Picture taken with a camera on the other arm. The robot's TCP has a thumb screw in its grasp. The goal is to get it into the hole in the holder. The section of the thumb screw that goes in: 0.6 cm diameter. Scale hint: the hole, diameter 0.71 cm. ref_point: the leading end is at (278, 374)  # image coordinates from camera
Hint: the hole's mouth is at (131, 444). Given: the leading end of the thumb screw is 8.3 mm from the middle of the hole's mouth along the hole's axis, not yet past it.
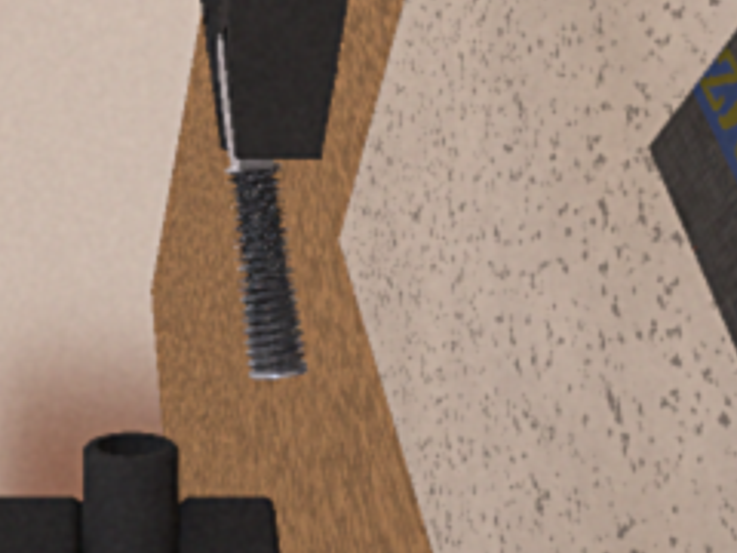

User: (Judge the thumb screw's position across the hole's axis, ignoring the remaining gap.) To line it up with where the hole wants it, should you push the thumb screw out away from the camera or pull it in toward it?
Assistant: Push out

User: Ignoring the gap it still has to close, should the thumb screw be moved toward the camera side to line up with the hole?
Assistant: No

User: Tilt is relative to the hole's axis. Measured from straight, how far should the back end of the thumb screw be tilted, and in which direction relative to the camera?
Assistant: 5°, toward the camera

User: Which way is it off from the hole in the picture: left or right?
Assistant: Right

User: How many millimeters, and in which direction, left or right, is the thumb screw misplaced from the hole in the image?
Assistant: 14.6 mm, right

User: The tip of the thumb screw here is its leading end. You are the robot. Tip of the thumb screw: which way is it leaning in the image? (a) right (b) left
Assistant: a
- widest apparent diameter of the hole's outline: 69 px
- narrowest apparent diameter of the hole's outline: 21 px
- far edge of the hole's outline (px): (133, 434)
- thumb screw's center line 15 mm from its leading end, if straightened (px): (275, 213)
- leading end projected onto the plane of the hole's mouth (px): (280, 466)
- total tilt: 8°
